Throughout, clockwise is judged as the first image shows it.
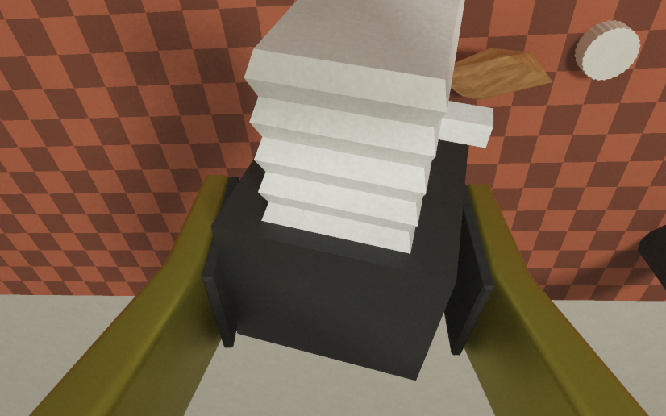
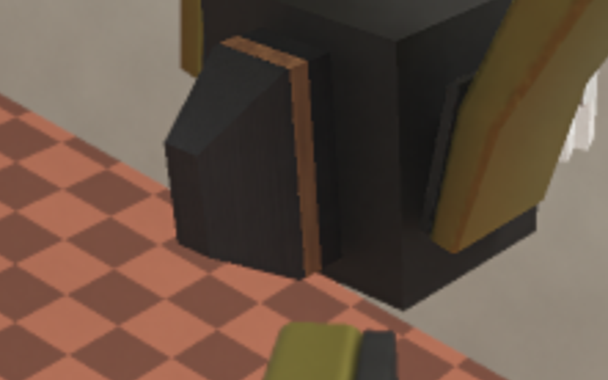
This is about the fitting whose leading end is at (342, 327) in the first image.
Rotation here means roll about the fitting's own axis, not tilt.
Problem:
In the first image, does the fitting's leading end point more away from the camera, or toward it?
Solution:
Away
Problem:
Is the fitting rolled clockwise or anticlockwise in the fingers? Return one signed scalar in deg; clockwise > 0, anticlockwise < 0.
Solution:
13.6
